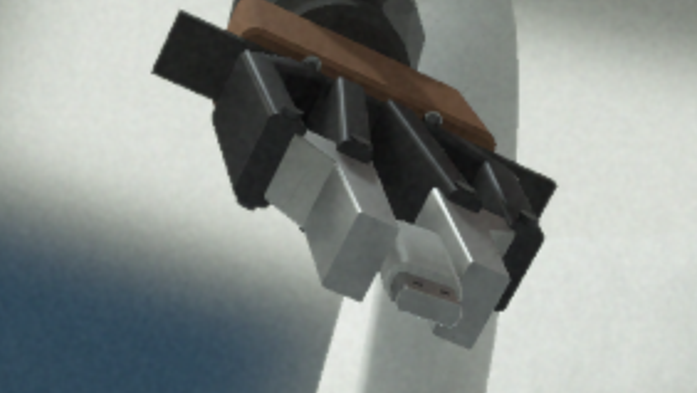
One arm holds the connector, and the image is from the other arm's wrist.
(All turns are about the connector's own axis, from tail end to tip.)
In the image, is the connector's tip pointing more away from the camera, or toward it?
toward
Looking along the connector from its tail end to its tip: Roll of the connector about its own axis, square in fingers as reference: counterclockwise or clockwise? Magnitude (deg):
4.9° clockwise
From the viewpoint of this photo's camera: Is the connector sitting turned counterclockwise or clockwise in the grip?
counterclockwise
